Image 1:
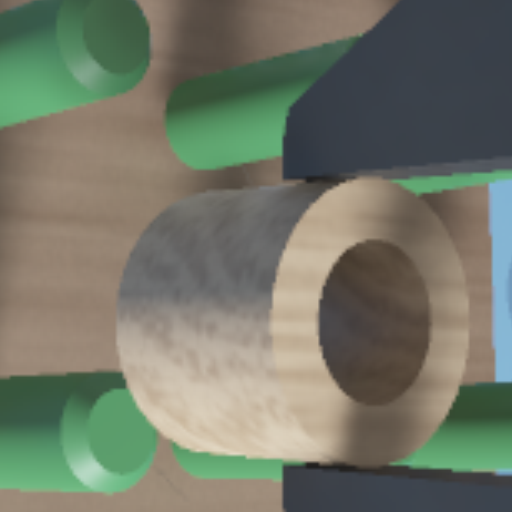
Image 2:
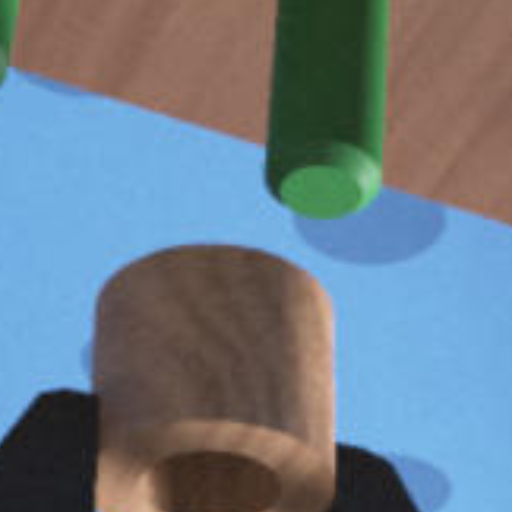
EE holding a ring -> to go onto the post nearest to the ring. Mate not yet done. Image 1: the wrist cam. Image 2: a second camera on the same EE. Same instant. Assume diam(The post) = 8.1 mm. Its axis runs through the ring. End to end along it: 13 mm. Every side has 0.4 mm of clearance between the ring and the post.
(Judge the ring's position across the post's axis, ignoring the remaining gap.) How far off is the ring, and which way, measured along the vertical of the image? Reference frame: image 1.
7 mm toward the top
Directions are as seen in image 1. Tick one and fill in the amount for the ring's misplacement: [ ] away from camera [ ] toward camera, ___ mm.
Toward camera, 1 mm
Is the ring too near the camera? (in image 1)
Yes
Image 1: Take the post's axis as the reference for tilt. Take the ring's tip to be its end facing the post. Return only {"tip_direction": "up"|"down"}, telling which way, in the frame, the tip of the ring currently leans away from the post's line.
{"tip_direction": "up"}
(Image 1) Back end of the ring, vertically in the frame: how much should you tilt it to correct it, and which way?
3°, up
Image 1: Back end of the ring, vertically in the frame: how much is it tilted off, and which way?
3°, down
